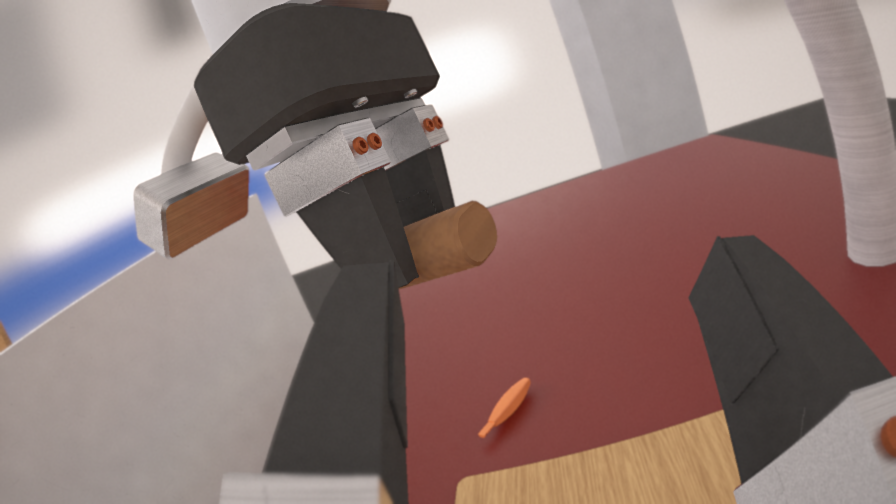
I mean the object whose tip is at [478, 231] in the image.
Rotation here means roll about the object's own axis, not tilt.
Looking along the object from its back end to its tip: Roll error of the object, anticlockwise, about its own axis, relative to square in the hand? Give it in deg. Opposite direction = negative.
-4.9
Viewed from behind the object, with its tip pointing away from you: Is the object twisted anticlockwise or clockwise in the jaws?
clockwise
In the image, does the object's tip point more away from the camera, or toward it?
toward
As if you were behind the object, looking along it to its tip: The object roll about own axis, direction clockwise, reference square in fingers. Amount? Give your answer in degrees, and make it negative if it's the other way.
4.9
